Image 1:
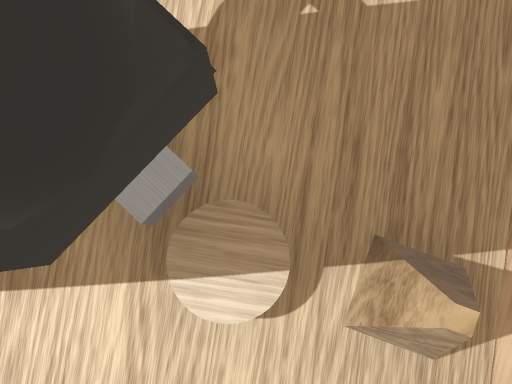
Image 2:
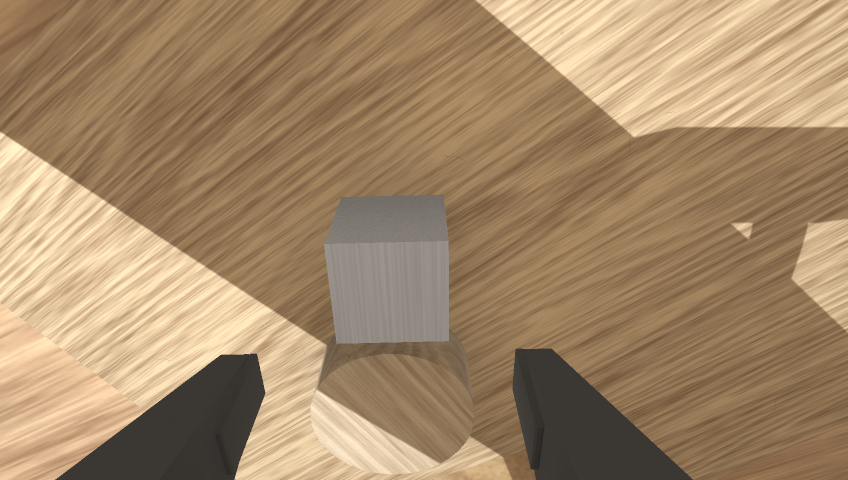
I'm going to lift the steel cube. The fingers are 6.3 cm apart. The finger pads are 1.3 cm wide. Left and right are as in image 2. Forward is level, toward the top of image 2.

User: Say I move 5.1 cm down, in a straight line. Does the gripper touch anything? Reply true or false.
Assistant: false

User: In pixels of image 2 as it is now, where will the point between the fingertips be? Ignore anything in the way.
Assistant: (396, 269)

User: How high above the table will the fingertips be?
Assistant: 3.0 cm

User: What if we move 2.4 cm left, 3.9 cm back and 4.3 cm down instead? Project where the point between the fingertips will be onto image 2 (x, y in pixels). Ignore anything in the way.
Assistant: (332, 374)

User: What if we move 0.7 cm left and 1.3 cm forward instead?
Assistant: (356, 328)

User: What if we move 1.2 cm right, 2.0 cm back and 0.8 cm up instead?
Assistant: (434, 453)

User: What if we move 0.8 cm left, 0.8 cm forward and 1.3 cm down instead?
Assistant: (360, 314)

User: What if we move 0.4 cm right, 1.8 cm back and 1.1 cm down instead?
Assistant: (407, 391)

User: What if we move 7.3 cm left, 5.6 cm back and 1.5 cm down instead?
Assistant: (170, 473)

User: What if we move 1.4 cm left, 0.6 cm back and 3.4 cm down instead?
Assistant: (349, 310)
